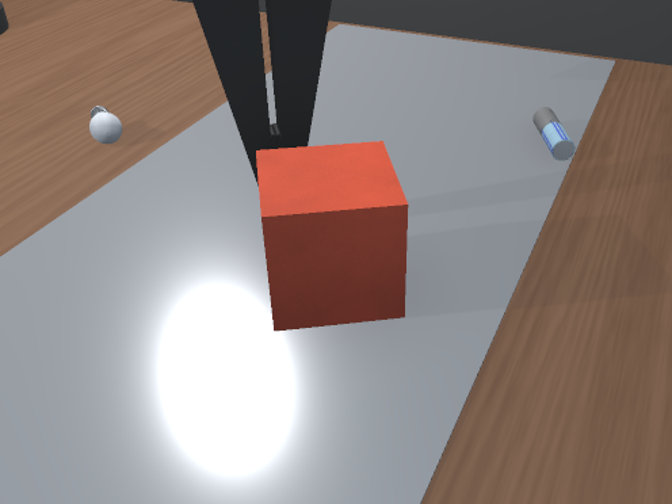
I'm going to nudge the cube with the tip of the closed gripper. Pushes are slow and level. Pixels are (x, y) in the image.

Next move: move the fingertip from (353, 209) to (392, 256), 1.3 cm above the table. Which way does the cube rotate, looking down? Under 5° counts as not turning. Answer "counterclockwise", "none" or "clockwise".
clockwise

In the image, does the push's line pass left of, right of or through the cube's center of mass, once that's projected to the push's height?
Right of it

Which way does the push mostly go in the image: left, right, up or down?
down
